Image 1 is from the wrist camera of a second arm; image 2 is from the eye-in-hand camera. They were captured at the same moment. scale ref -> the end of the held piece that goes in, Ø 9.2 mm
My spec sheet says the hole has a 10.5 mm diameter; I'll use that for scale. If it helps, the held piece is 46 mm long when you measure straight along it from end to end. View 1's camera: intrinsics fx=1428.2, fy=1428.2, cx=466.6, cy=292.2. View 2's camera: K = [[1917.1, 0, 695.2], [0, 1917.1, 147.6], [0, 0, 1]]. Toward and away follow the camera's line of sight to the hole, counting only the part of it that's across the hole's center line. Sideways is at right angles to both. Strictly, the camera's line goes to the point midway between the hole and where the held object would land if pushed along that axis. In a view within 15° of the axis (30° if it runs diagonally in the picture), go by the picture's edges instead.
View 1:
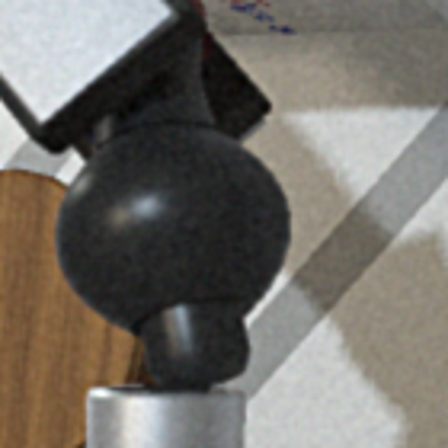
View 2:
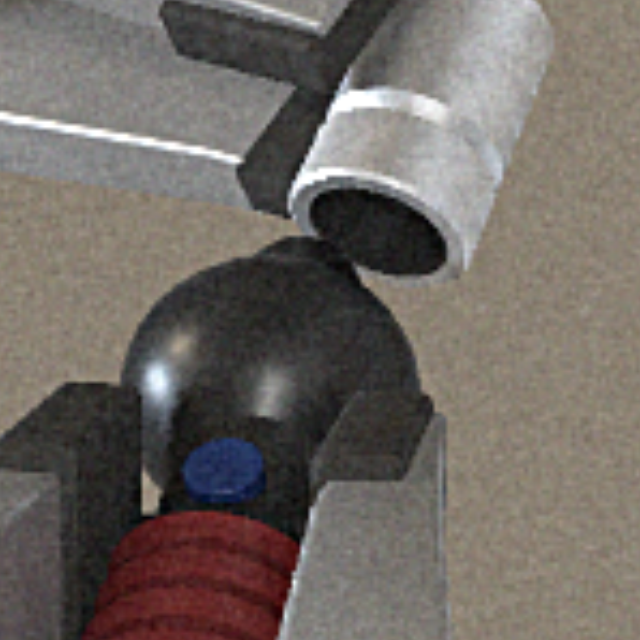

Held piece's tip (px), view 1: (203, 376)
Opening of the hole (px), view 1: (167, 389)
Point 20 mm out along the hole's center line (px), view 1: (173, 175)
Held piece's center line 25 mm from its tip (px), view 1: (153, 123)
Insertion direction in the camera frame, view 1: [-0.02, 1.00, -0.02]
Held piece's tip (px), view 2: (306, 275)
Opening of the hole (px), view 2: (378, 233)
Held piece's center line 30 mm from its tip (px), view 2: (225, 562)
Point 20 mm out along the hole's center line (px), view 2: (280, 460)
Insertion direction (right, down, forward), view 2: [0.24, -0.76, 0.60]
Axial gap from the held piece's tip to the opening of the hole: 0.002 m
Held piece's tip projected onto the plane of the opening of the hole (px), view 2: (313, 259)
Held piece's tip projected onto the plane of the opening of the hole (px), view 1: (202, 394)
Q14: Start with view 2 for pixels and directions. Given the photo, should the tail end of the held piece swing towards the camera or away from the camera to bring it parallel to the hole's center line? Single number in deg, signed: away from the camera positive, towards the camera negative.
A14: 21
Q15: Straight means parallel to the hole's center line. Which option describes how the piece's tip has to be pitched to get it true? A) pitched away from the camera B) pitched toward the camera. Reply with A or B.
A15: B
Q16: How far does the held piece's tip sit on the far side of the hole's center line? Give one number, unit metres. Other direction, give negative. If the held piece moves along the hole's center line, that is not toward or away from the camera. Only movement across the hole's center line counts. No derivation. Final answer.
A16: 0.007
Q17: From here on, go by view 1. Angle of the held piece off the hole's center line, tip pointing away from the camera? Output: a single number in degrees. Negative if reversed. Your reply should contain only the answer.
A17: -18
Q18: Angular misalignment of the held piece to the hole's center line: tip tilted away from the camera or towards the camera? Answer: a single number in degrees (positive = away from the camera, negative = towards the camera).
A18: -18
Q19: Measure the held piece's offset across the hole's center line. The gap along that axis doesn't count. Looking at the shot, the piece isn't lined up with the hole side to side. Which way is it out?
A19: Right
